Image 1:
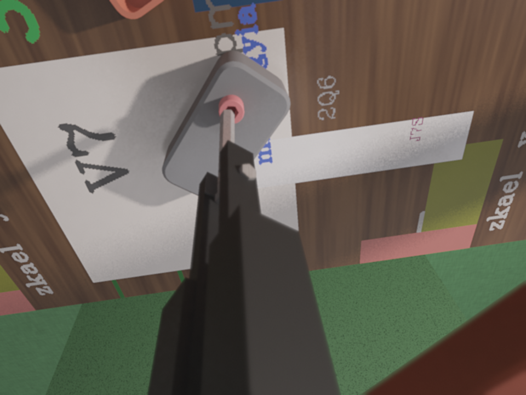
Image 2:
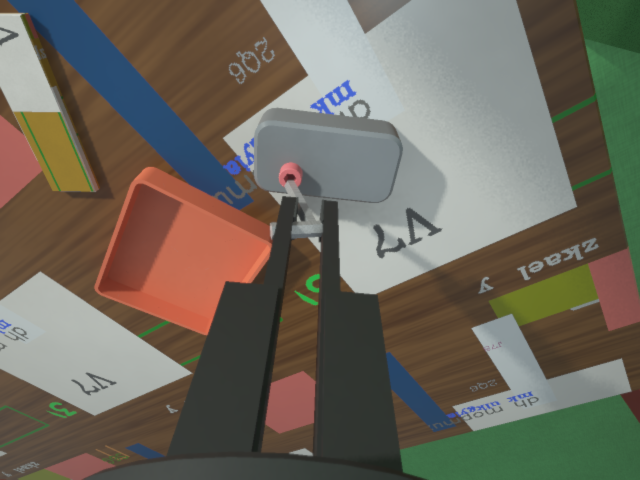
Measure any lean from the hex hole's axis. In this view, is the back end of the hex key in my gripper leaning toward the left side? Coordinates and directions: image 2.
No
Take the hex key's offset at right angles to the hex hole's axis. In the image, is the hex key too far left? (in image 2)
No
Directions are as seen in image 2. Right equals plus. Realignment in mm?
-0.8 mm
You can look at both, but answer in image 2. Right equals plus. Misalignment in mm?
0.8 mm
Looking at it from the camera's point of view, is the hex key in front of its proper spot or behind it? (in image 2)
behind
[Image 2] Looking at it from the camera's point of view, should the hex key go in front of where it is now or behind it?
front
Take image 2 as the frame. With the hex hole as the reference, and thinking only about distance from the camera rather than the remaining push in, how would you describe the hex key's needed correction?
Closer to the camera
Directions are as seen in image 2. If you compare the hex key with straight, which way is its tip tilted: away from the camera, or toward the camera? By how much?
Away from the camera, 10 degrees
